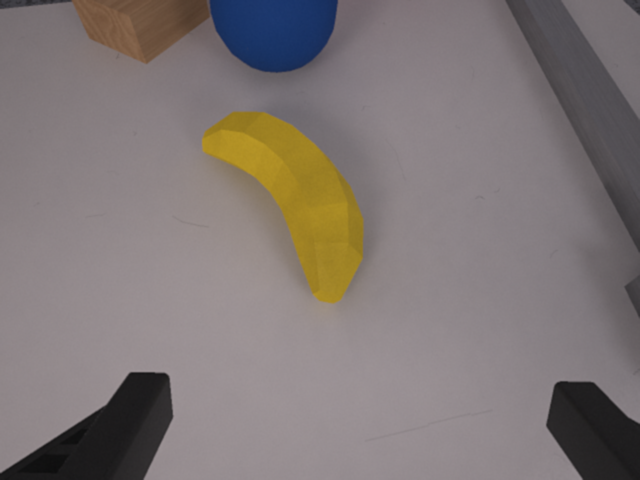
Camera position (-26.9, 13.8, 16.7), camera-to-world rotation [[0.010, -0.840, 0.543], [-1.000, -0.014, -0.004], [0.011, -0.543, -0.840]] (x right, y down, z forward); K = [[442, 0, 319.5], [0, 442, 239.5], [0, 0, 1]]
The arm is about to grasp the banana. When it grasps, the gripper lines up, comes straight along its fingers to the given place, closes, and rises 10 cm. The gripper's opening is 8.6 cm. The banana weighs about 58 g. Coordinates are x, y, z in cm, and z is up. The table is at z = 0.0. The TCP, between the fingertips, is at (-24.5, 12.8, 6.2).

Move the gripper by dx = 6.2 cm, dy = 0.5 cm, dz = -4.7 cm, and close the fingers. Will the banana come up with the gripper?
No.

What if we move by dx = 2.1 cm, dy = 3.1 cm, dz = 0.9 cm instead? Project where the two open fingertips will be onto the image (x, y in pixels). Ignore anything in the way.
(47, 294) and (413, 302)
